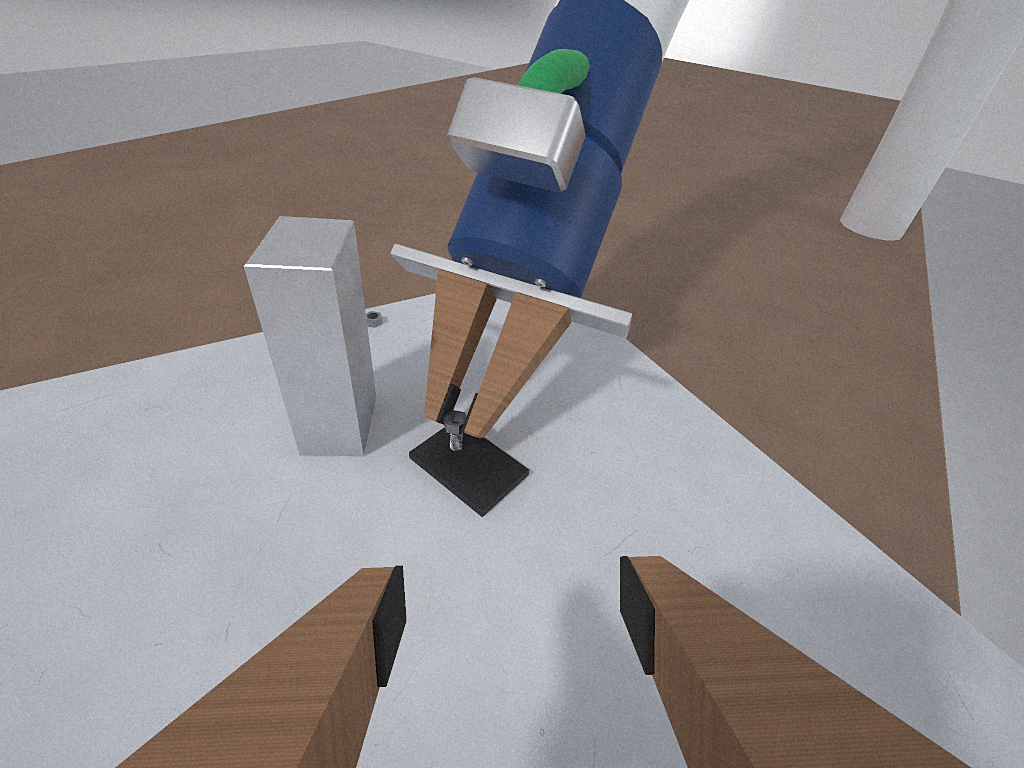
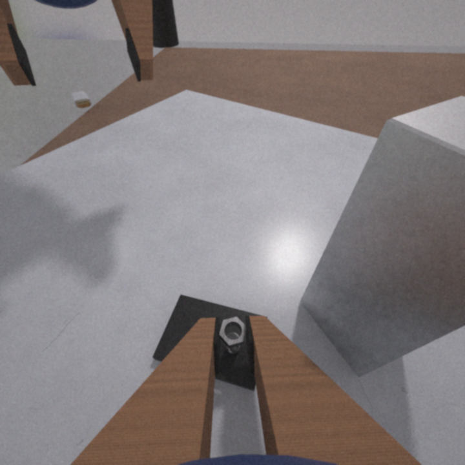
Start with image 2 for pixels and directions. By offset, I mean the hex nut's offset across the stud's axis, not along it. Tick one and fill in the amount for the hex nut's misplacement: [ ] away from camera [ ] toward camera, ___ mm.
Away from camera, 1 mm
